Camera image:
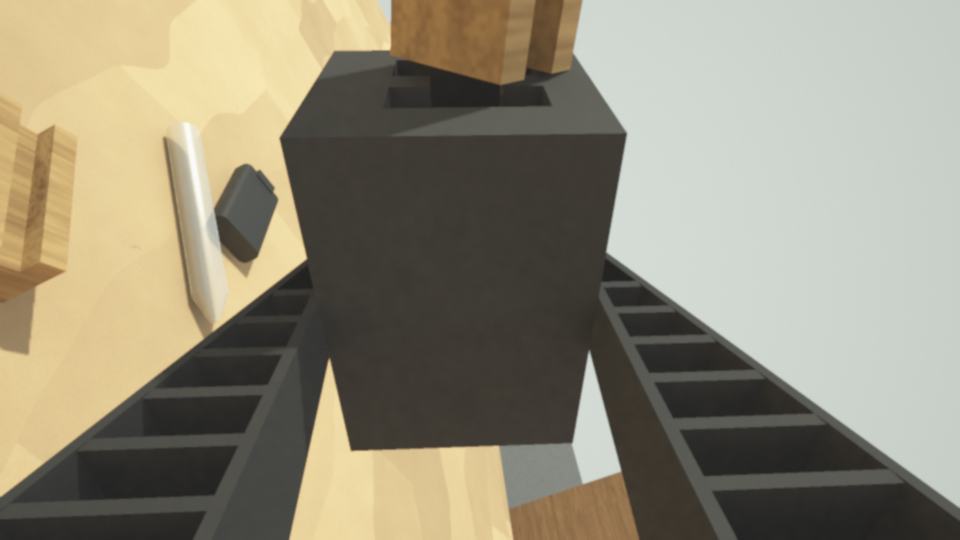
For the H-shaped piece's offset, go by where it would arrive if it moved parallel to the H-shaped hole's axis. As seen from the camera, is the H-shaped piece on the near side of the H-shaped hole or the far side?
far
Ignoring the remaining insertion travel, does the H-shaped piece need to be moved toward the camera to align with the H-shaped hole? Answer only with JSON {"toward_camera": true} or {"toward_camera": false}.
{"toward_camera": true}
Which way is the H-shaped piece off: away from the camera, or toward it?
away
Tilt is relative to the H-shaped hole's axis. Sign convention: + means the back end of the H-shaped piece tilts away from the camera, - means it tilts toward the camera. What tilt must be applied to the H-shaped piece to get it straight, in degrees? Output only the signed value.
-5
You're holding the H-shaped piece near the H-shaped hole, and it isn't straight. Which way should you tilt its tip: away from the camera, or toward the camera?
away
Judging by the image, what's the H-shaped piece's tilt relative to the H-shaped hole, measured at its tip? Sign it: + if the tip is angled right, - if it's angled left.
-6°
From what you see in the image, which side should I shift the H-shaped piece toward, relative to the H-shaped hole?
The left
